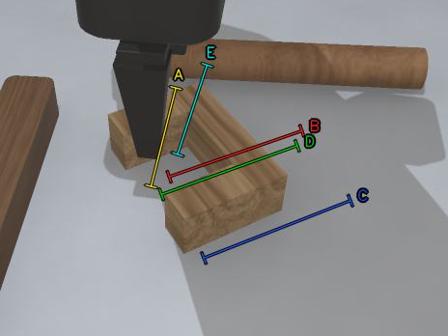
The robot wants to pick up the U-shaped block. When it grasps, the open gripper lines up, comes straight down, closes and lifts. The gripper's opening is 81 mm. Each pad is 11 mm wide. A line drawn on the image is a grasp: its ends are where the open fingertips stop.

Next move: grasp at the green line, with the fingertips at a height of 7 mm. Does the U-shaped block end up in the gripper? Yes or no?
Yes
